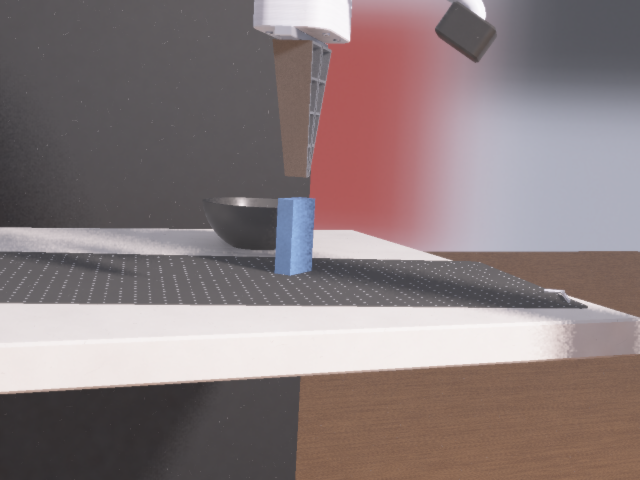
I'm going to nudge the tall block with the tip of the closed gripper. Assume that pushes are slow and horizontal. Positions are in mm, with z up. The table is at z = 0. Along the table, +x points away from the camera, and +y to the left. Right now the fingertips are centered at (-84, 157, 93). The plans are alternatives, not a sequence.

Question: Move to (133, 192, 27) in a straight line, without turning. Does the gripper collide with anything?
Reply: Yes

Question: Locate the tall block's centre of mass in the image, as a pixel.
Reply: (295, 235)

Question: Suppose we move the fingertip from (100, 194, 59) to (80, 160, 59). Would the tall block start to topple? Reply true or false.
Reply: true

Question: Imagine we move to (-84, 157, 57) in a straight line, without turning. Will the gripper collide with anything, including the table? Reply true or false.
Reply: false

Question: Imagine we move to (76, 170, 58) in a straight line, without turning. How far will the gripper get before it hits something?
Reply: About 145 mm
